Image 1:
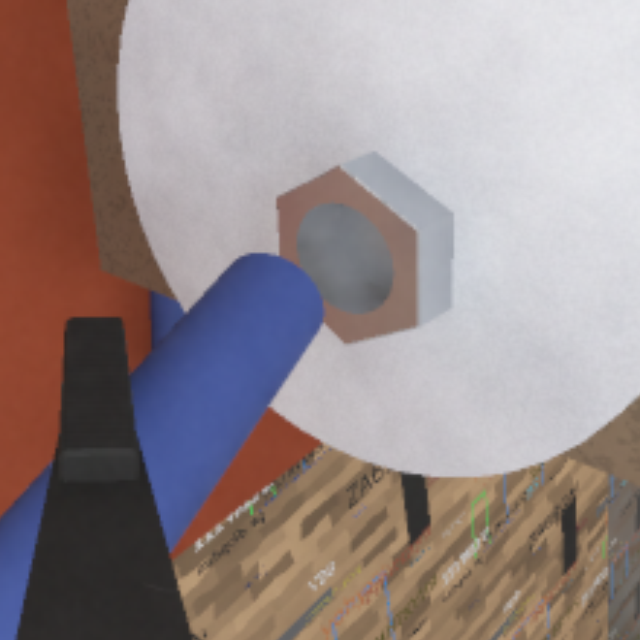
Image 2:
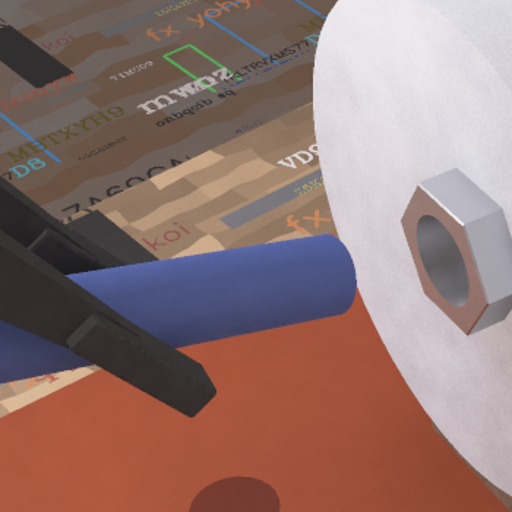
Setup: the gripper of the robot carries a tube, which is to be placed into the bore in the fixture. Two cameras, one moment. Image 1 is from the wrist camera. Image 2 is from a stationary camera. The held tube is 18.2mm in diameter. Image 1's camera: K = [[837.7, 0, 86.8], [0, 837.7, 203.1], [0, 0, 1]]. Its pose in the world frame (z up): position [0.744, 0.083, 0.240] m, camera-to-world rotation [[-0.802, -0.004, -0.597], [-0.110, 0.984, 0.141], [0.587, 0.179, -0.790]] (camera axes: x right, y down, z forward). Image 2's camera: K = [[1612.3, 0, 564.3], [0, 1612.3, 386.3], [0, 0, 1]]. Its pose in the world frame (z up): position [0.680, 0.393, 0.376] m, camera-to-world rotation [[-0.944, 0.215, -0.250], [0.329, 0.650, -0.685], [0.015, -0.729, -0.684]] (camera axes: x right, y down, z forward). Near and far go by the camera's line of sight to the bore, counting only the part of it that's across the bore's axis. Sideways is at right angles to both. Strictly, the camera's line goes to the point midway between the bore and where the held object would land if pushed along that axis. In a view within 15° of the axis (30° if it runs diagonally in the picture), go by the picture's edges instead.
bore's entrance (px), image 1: [342, 258]
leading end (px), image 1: [271, 300]
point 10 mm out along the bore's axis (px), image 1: [308, 275]
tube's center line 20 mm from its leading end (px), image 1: [219, 366]
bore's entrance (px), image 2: [442, 261]
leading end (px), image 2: [330, 274]
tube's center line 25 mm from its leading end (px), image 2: [236, 292]
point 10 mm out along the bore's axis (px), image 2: [405, 276]
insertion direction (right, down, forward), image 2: [0.81, -0.39, 0.43]
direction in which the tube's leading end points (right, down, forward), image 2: [0.70, -0.19, 0.69]
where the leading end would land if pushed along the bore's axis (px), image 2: [434, 232]
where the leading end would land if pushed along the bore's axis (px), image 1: [370, 251]

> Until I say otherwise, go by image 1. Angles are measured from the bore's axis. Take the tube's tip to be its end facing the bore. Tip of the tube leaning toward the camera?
No

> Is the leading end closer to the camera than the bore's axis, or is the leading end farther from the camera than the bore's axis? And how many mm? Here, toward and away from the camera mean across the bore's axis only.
7 mm closer

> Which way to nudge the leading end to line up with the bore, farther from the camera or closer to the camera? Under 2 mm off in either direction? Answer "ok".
farther

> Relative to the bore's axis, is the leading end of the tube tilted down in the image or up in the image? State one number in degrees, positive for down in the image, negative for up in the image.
-16

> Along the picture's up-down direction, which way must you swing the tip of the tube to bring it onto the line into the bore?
Downward
